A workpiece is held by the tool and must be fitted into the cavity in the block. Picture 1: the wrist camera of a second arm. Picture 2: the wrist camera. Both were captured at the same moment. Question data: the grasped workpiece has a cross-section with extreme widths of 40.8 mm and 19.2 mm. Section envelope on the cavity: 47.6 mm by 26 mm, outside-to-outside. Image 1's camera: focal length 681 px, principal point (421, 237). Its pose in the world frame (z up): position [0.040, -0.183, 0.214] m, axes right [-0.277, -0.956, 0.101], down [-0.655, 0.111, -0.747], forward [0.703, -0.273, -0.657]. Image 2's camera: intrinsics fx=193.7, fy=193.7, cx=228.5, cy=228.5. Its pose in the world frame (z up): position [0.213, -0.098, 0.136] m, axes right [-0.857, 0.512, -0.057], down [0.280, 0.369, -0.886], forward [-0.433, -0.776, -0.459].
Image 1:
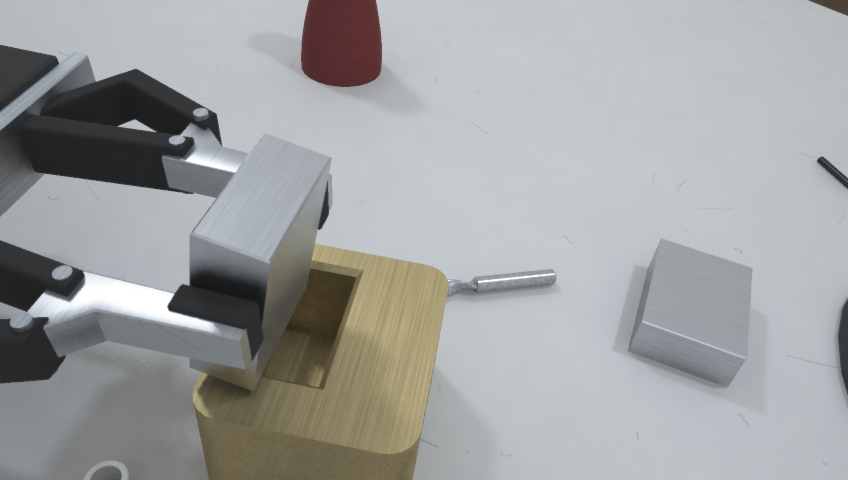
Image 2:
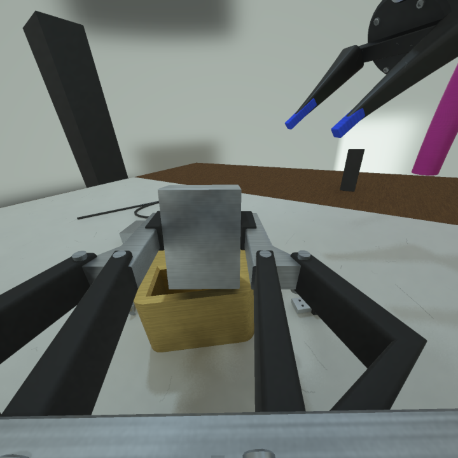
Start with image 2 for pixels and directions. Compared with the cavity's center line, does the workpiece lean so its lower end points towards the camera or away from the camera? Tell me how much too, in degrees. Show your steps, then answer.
Lower end at (206, 280)
50 mm back along its center line: (202, 200)
If it were straight, that would be at (195, 205)
The difference has a component of 4.6 px away from the camera
At about 0.64 px/mm, that's 4.6 / 0.64 = 7.2 mm
Its rear end leans asin(7.2 / 50) = 8° that way, so its lower end points towards the camera
Final answer: Towards, 8°
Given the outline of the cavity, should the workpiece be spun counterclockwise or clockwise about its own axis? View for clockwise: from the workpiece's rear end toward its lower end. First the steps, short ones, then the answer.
Across its lower end, its midline runs from (174, 280) to (237, 280)
Matched to the cavity, that would run from (173, 282) to (237, 278)
So it's rolled about 4° clockwise
Final answer: Counterclockwise
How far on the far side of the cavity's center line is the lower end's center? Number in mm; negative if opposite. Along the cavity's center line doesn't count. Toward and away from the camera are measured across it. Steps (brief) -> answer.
Image 2: lower end at (206, 280), cavity at (190, 275)
Image 1: lower end at (251, 325), cavity at (299, 315)
Let g be the gap along the axis, d the offset away from image 2's camera, and s the offset to the right in image 2
s ≈ 9.5 mm
In image 2 it looks -5.0 mm out along the axis: 0.78 g + 0.63 d - 0.03 s = -5.0
In image 1 it looks -14.4 mm across the axis (right is positive): 0.99 d - 0.15 s = -14.4
Solving: g = 4.5 mm, d = -13.1 mm
Final answer: -13.1
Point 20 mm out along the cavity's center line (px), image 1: (298, 271)
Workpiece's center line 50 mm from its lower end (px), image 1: (264, 212)
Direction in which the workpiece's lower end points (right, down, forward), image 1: [-0.24, 0.66, 0.71]
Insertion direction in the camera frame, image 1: [-0.10, 0.75, 0.66]
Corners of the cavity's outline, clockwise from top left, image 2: (159, 267), (223, 260), (226, 285), (149, 293)
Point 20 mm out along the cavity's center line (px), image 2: (185, 251)
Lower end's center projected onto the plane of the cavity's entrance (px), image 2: (206, 285)
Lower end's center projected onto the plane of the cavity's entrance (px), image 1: (252, 335)
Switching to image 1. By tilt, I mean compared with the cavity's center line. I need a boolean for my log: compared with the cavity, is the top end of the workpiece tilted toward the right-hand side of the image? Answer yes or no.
yes
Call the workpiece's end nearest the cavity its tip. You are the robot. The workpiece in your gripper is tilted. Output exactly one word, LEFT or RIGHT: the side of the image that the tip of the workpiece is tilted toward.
LEFT
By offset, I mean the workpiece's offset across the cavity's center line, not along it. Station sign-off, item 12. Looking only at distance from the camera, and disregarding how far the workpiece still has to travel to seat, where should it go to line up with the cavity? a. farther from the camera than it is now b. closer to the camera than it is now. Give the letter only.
a
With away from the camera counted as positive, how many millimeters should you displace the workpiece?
6.7 mm
